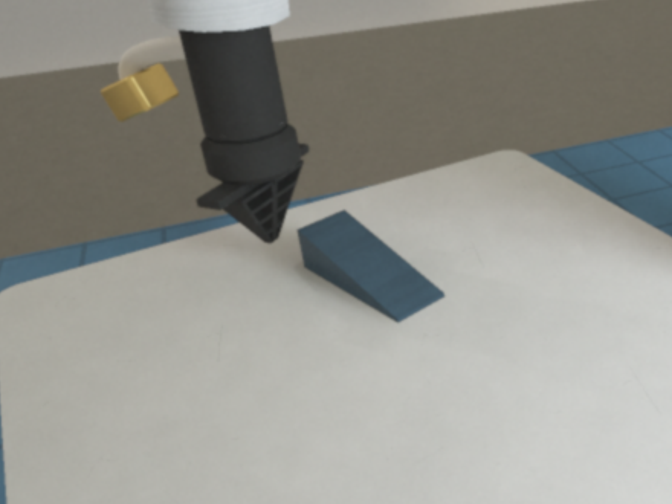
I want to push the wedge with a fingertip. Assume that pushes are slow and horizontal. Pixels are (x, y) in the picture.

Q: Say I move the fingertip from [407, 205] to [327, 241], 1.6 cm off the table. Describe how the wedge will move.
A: It slides, and turns counterclockwise by about 30° (seen from above).

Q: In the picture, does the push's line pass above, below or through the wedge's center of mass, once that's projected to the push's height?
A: Above it

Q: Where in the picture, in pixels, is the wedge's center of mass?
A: [357, 261]
